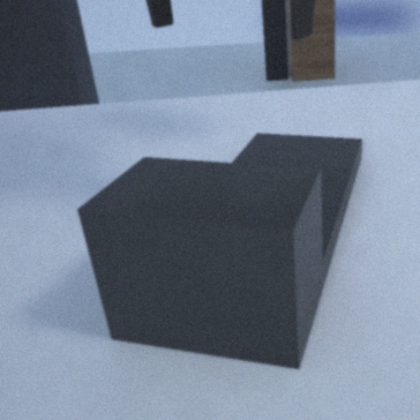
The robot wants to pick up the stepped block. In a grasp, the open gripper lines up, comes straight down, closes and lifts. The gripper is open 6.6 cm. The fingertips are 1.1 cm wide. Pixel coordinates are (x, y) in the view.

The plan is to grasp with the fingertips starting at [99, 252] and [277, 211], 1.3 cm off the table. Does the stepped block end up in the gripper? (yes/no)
no
